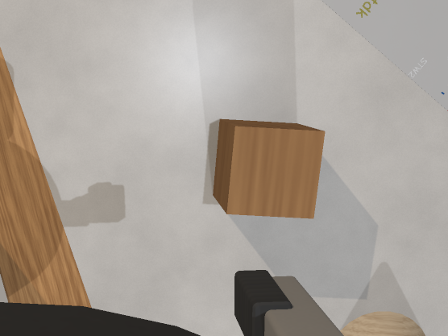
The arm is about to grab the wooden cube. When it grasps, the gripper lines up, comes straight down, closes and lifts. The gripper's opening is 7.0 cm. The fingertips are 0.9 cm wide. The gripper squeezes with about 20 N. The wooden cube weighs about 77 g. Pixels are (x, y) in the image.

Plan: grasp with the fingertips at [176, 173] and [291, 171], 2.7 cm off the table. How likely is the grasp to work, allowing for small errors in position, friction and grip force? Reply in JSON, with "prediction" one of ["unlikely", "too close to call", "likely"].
{"prediction": "unlikely"}
